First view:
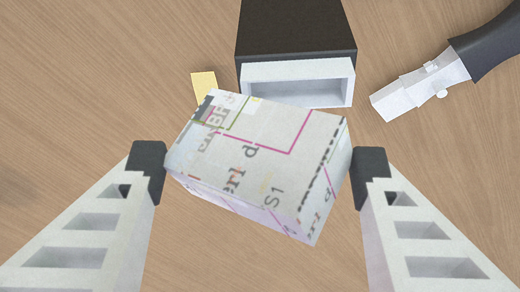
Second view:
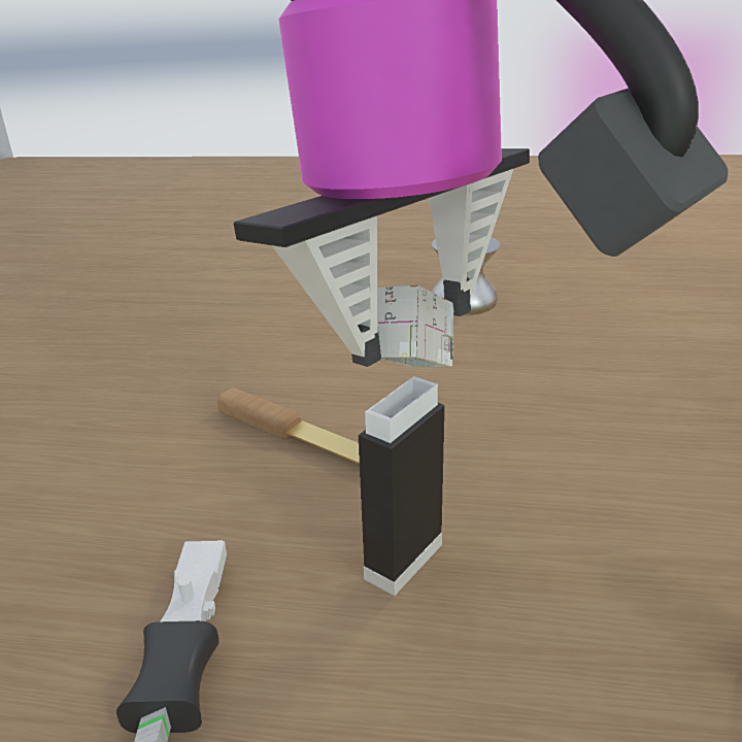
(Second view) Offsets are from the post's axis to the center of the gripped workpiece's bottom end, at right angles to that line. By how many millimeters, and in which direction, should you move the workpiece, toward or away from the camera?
3.1 mm toward the camera

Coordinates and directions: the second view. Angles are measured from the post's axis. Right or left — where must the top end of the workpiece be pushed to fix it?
It must be pushed to the left.

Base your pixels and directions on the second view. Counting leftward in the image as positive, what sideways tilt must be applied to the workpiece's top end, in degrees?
2°

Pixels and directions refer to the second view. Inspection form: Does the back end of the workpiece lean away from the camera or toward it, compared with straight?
The back end leans 33° away from the camera.

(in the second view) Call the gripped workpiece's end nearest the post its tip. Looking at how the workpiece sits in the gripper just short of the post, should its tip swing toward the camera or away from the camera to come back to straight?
Its tip should swing 33° away from the camera.

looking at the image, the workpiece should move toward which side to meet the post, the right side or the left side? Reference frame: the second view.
the left side

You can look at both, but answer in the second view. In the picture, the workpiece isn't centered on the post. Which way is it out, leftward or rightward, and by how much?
Rightward, 4.5 mm

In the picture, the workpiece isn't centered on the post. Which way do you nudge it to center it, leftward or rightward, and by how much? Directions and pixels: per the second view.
Leftward, 4.5 mm
